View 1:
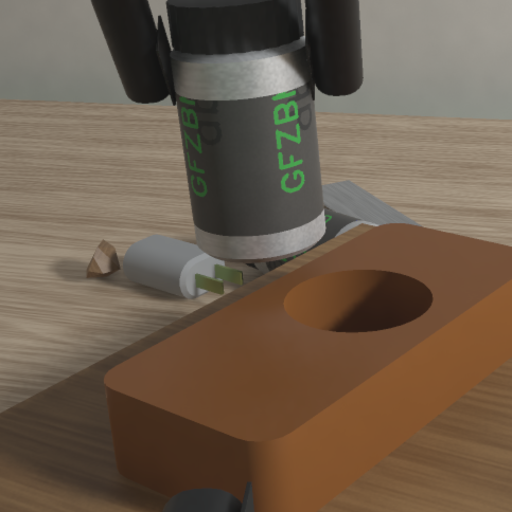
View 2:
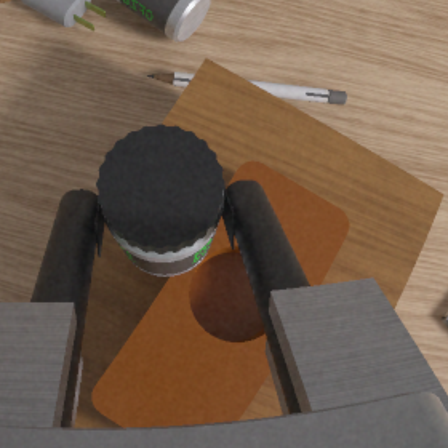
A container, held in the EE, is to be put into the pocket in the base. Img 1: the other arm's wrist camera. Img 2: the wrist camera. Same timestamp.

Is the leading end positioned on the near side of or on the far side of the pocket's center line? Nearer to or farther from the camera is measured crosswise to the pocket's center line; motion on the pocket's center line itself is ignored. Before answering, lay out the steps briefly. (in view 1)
Leading end at [261, 240], pocket at [358, 299]
Gap along the axis ≈ 7.2 mm
Pushed straight in, it lands at [263, 263]
Its miss has a component of 41.7 px to the far side
Scale that way ≈ 1.42 px/mm
Offset = 41.7 / 1.42 = 29.4 mm
So: far side
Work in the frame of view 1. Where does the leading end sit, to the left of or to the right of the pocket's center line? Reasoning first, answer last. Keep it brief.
Leading end at [261, 240], pocket at [358, 299]
Gap along the axis ≈ 7.2 mm
Pushed straight in, it lands at [263, 263]
Its miss has a component of 91.8 px left
Scale that way ≈ 3.54 px/mm
Offset = 91.8 / 3.54 = 25.9 mm
So: left
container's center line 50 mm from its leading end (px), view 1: [242, 71]
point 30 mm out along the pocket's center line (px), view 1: [353, 194]
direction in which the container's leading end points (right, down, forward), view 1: [0.08, 0.91, 0.41]
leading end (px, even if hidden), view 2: [166, 230]
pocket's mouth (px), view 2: [238, 293]
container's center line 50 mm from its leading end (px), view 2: [162, 201]
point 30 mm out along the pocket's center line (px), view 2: [250, 288]
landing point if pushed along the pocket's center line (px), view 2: [166, 233]
